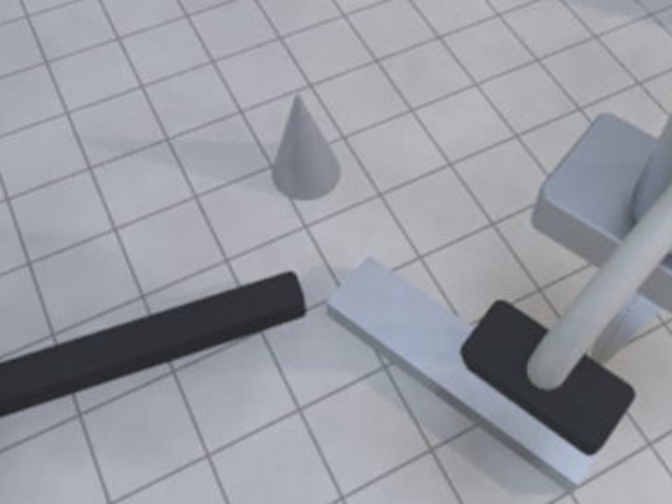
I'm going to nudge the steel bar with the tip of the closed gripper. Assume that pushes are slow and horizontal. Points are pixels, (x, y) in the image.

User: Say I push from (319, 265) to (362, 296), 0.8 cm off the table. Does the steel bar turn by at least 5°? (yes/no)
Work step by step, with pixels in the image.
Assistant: In the image, it goes mostly right.
The center of mass is at (463, 367).
The push's line passes through the center of mass.
Pushing right, through the center of mass, slides it with almost no turn.
Answer: no
